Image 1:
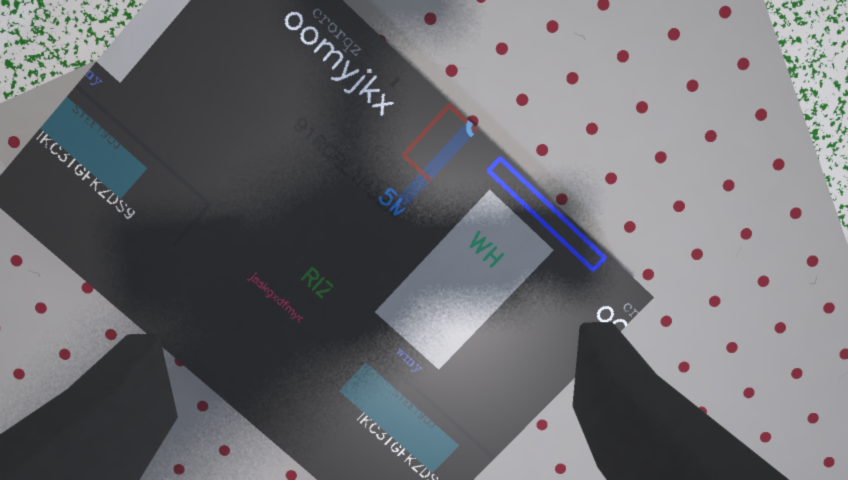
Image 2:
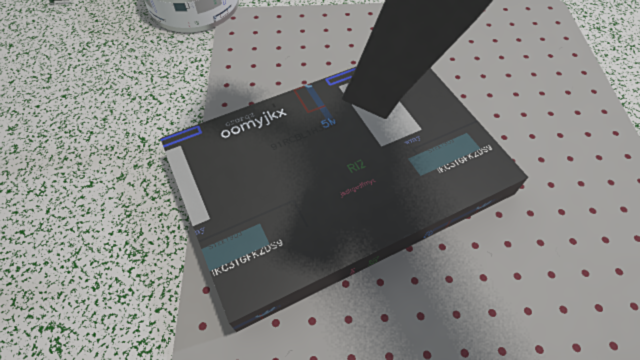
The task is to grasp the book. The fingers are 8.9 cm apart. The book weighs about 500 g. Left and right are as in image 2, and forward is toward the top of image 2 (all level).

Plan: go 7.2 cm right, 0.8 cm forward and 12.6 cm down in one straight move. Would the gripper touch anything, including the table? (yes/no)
yes
